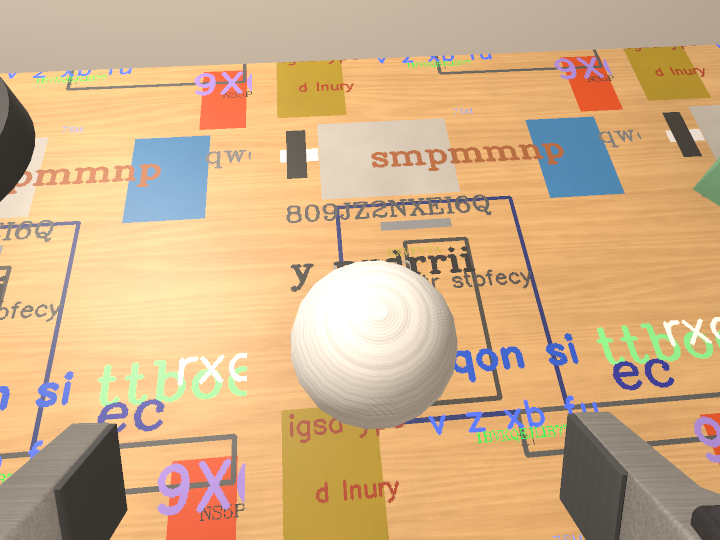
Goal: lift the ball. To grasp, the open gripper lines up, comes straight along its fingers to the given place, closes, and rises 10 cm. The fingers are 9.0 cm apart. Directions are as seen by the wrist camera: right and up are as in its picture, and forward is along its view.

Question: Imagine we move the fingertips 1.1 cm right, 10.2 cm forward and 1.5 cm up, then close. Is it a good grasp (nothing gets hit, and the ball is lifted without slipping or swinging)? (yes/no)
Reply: yes

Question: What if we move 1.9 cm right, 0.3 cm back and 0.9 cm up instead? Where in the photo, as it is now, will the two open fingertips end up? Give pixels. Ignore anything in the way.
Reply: (213, 427) and (665, 417)
